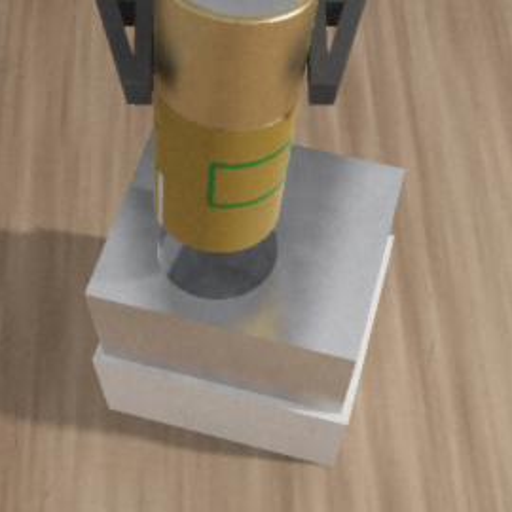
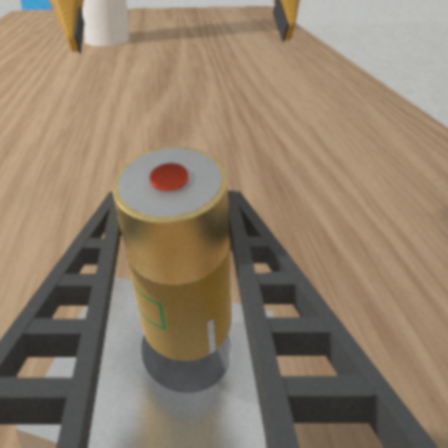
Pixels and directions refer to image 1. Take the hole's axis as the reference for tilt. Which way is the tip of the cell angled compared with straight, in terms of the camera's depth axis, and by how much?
Toward the camera, 6°
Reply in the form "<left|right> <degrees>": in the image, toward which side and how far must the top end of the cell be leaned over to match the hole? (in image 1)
left 5
